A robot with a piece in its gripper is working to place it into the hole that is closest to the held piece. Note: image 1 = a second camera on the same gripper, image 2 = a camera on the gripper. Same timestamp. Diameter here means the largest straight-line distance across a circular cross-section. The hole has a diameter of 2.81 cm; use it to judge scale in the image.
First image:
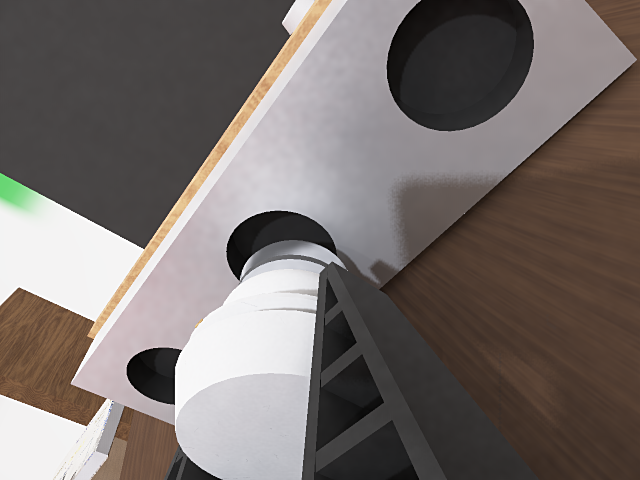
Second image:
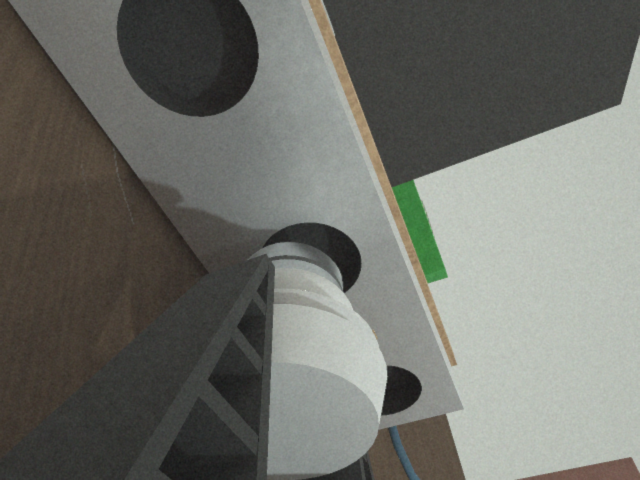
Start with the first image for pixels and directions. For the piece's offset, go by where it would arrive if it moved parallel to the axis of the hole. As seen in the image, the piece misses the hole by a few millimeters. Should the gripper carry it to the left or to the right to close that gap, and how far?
To the left, 4 mm
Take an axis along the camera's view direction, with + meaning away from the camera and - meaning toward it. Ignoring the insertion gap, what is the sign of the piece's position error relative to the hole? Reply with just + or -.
+
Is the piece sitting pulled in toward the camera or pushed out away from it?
Pushed out away from the camera, 3 mm.
